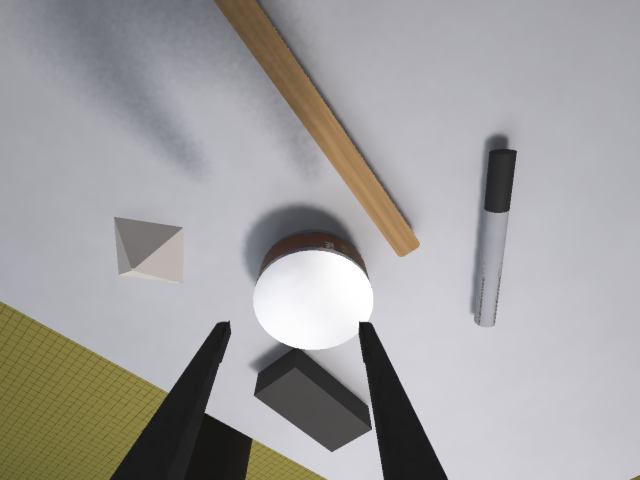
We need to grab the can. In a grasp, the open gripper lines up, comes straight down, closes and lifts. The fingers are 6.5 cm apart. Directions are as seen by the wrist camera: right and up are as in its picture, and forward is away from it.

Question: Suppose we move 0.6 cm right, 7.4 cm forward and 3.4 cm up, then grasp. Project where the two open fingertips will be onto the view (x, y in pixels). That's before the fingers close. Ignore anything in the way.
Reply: (266, 253) and (355, 254)

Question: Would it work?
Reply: No

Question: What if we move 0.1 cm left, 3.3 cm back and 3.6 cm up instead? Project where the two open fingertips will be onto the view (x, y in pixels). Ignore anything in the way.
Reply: (207, 259) and (366, 260)

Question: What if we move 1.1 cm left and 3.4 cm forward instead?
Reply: (226, 312) and (334, 312)

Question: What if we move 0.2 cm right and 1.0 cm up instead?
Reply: (234, 306) and (362, 306)

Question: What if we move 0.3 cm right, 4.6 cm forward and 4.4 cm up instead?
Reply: (253, 239) and (354, 239)
